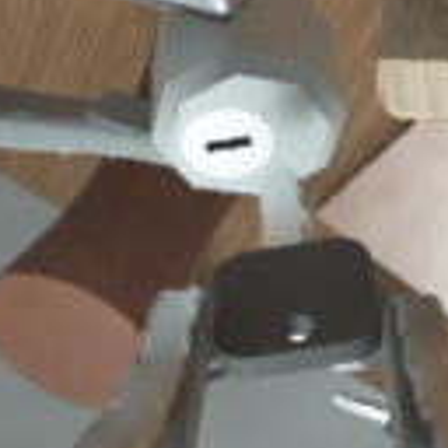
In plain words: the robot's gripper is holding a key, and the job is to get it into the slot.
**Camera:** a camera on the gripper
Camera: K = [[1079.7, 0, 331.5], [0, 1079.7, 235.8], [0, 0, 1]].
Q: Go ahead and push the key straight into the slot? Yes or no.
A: No. Swing the key's tail end 10.5 degrees to the far side, pivoting on its tip. Move the key 7 mm left and 2 mm to the near side. Then slide it straight in.
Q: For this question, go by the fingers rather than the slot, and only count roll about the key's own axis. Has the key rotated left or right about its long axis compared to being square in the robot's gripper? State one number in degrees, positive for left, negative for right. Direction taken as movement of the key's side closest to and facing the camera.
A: 9.8
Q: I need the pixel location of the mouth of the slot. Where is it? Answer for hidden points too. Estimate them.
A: (228, 144)
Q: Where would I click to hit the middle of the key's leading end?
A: (284, 173)
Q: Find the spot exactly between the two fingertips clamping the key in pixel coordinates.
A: (297, 310)
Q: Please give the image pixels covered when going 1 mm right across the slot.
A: 7.1
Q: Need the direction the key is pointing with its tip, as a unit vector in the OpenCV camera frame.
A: [-0.09, -0.60, 0.80]
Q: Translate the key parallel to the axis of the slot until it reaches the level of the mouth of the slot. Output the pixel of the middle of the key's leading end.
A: (281, 149)
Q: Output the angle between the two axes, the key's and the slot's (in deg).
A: 10.5 degrees
